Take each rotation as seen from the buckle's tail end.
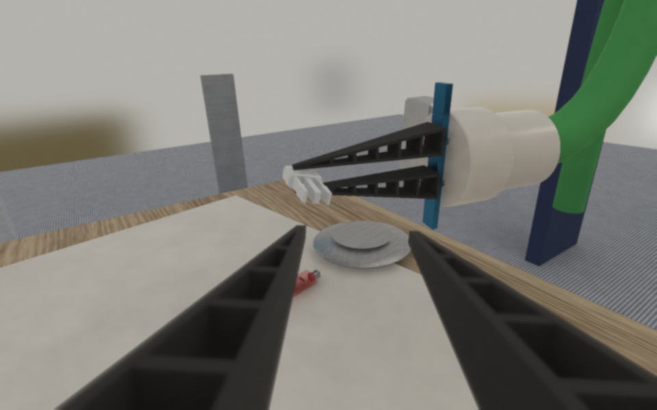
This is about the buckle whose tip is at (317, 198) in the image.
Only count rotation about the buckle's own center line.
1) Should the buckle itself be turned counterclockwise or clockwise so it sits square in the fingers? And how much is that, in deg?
clockwise, 14°
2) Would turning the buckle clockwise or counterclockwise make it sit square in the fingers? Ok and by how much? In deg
clockwise, 14°
